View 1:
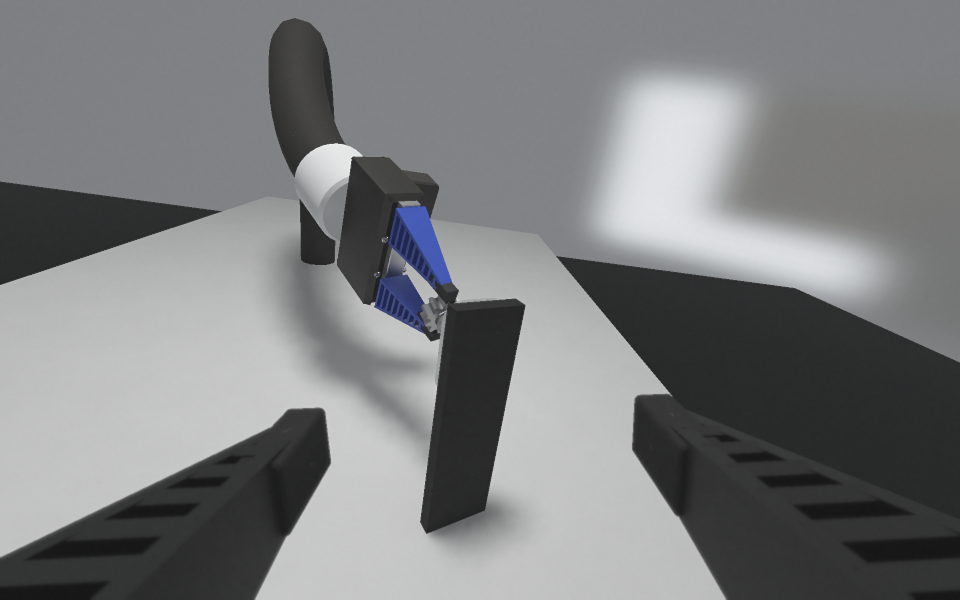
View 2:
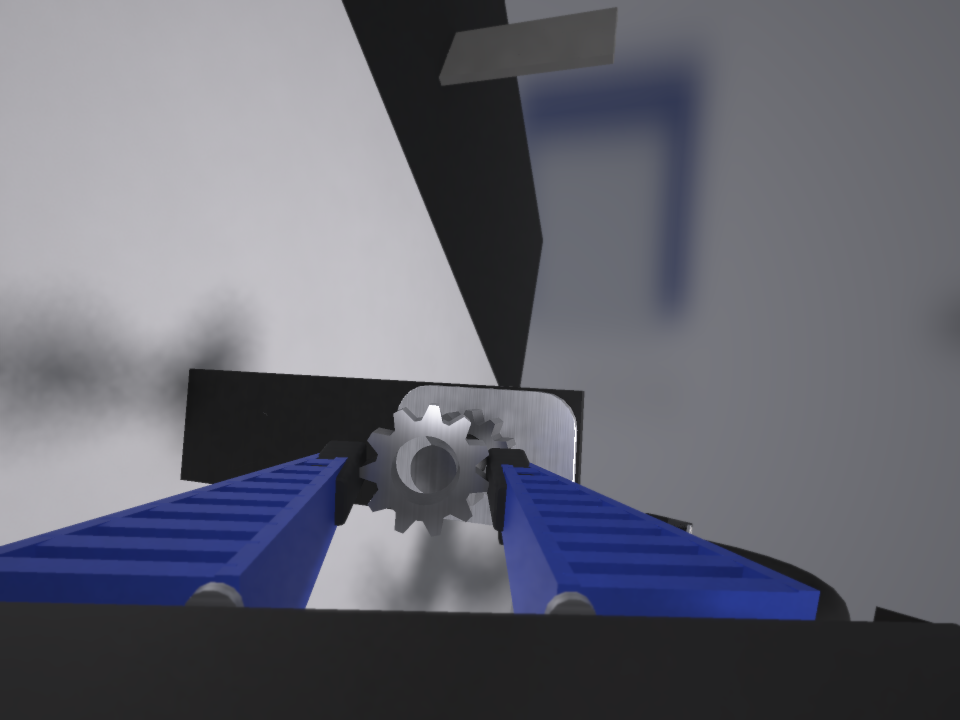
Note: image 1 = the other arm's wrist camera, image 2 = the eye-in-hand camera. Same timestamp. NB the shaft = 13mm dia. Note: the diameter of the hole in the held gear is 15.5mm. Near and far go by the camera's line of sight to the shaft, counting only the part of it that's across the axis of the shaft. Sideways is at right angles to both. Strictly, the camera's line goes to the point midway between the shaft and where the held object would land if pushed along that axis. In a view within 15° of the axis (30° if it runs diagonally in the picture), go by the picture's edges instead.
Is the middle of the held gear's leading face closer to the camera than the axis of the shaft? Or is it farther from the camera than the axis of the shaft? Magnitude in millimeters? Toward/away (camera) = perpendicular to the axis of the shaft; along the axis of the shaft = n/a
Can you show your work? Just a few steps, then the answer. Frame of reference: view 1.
View 1: leading end at (445, 318), shaft at (445, 323)
View 2: leading end at (427, 462), shaft at (433, 470)
Let g be the gap along the axis, d the offset away from view 1's camera, and s the offset downward in view 1
s ≈ -2.7 mm
In view 1 it looks 2.4 mm out along the axis: 0.61 g - 0.79 d - 0.01 s = 2.4
In view 2 it looks -2.4 mm across the axis (down is positive): -0.97 d + 0.26 s = -2.4
Solving: g = 6.2 mm, d = 1.8 mm
So: 1.8 mm farther
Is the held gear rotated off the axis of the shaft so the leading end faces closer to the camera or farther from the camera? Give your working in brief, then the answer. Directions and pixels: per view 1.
Leading end at (445, 318)
10 mm back along its center line: (440, 308)
If it were straight, that would be at (439, 312)
The difference has a component of 2.6 px closer to the camera
At about 1.13 px/mm, that's 2.6 / 1.13 = 2.3 mm
Its tail end leans asin(2.3 / 10) = 13° that way, so its leading end points farther from the camera
So: farther
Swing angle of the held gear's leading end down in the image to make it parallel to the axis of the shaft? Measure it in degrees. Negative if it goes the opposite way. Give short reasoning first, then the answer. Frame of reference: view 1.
Leading end at (445, 318)
10 mm back along its center line: (440, 308)
If it were straight, that would be at (439, 312)
The difference has a component of 3.6 px up in the image
At about 1.4 px/mm, that's 3.6 / 1.4 = 2.6 mm
Its tail end leans asin(2.6 / 10) = 15° that way, so its leading end points down in the image
So: -15
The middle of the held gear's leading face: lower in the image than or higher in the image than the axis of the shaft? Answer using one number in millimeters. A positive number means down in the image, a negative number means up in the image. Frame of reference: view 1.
-2.7
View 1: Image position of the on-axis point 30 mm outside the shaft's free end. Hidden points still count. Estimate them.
(427, 306)
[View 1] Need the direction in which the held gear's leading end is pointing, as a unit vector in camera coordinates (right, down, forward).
[0.44, 0.68, -0.59]
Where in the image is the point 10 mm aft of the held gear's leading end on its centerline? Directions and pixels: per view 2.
(425, 469)
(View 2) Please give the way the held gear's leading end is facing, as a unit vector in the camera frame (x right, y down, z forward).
[-0.07, 0.04, 1.00]
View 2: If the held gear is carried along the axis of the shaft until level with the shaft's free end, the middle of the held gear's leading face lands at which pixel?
(436, 458)
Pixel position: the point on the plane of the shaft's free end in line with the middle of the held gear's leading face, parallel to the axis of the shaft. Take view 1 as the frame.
(449, 322)
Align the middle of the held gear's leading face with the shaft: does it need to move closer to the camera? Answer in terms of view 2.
no
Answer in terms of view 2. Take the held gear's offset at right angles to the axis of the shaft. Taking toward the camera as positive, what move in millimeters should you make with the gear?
-2.1 mm
